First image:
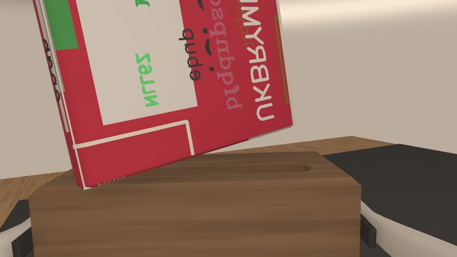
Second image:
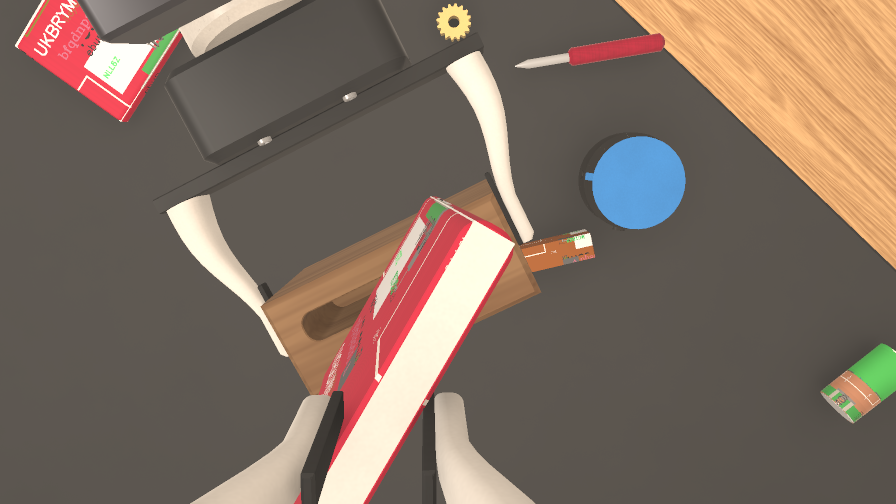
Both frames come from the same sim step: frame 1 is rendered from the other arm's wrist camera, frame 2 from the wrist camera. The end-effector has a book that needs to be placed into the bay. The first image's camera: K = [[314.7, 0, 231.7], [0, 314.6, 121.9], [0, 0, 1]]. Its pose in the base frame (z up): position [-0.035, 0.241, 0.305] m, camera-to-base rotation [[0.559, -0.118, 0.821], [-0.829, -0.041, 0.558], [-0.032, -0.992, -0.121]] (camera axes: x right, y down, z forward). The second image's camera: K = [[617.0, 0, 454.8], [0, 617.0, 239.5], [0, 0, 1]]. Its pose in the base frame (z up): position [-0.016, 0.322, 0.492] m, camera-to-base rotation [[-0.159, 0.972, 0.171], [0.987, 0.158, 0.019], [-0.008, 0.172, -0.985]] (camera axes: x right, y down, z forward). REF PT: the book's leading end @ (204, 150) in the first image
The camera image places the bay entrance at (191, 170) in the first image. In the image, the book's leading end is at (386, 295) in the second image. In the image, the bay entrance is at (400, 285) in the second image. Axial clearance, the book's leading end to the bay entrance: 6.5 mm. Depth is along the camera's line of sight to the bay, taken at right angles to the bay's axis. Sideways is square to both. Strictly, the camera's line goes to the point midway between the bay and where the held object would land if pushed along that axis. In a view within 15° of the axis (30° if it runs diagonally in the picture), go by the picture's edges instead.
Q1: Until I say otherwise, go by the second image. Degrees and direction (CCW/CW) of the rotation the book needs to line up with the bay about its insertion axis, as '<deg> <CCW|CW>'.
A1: 33 CW
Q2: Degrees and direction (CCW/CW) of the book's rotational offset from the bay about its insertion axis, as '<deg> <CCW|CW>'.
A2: 33 CCW
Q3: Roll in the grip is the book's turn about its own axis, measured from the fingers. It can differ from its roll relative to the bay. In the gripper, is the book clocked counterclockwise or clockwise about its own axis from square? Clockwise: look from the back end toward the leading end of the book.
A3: clockwise
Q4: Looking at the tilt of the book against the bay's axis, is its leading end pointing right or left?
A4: left
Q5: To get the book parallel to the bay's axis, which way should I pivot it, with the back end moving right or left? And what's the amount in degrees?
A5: left, 5°
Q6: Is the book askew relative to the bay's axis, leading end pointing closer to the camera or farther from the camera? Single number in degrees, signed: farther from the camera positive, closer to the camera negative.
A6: 6
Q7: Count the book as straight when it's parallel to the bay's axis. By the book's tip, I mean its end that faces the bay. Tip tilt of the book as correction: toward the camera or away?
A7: As correction, the tip should be tilted 6° toward the camera.
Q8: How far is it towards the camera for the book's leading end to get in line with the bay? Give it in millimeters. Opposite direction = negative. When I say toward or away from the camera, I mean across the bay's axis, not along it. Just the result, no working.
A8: 3
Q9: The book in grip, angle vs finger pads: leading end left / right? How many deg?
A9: left, 3°
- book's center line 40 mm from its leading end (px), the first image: (182, 25)
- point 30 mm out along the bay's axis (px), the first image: (187, 78)
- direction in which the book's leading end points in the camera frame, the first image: [0.16, 0.98, 0.13]
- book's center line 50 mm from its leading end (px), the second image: (385, 331)
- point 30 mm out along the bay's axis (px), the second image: (391, 309)
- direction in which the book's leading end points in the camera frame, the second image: [-0.10, -0.11, 0.99]
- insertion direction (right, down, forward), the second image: [0.02, -0.18, 0.98]
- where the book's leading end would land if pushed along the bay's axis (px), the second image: (389, 290)
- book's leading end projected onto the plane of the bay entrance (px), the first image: (205, 169)
